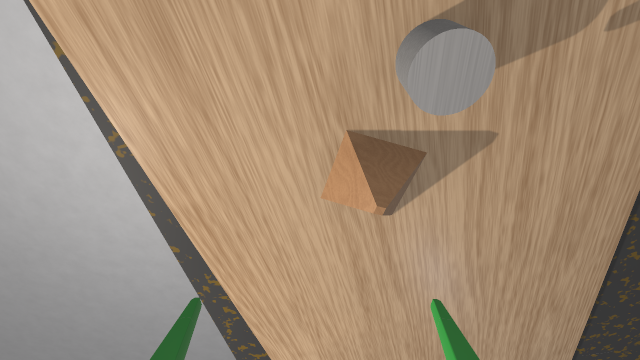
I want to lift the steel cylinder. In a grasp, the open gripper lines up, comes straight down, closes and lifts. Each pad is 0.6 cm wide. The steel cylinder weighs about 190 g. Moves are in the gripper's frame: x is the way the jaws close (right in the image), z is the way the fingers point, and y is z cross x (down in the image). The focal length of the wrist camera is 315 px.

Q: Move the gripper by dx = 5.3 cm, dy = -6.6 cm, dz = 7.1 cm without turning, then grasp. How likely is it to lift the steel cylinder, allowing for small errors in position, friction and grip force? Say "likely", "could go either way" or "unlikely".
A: likely

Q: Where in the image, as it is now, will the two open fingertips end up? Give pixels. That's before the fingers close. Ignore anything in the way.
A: (337, 72) and (532, 74)
